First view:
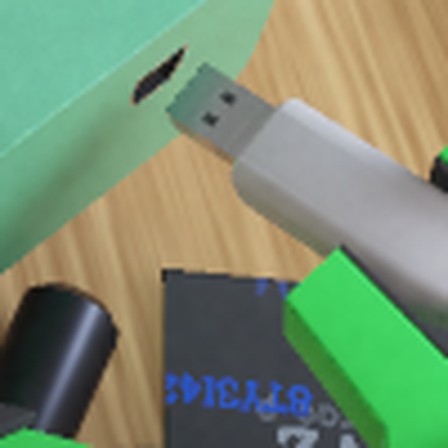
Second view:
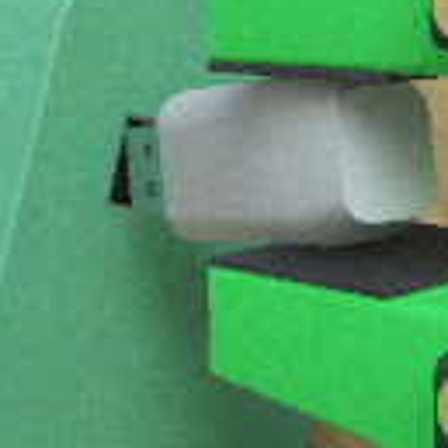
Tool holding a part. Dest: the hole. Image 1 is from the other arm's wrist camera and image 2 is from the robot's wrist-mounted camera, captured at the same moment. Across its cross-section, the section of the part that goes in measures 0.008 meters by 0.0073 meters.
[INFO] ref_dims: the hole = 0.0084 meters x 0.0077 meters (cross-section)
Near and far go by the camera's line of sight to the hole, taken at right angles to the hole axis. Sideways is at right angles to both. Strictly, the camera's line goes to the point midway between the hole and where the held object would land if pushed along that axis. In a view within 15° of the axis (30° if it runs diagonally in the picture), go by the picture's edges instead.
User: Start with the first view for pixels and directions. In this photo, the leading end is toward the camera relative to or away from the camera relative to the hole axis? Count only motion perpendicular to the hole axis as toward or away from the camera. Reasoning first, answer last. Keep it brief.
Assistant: The first view: leading end at (191, 99), hole at (157, 77)
The second view: leading end at (164, 166), hole at (148, 166)
Let g be the gap along the axis, d the offset away from the first view's camera, and s the offset to the right in the first view
s ≈ 1.2 mm
In the first view it looks 4.8 mm out along the axis: 0.97 g + 0.24 d = 4.8
In the second view it looks 1.5 mm out along the axis: 0.63 g + 0.72 d - 0.3 s = 1.5
Solving: g = 5.5 mm, d = -2.2 mm
So: Toward
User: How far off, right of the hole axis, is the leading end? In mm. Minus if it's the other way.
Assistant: 1.2
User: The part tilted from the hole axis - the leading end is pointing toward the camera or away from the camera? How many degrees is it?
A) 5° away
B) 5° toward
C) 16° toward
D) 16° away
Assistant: D
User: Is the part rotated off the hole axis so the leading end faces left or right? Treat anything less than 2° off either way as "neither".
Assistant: Left
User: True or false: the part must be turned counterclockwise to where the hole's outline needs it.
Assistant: False
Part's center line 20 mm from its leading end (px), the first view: (319, 183)
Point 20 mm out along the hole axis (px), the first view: (270, 194)
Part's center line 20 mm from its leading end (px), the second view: (251, 160)
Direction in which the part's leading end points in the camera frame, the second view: [-0.51, 0.14, 0.85]
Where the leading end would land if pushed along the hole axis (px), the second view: (128, 161)
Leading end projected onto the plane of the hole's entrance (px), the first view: (160, 67)
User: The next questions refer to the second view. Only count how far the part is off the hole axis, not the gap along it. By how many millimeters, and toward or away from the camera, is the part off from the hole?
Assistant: 2.6 mm toward the camera.
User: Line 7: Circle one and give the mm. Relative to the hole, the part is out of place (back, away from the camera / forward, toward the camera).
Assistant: Forward, toward the camera, 2.6 mm
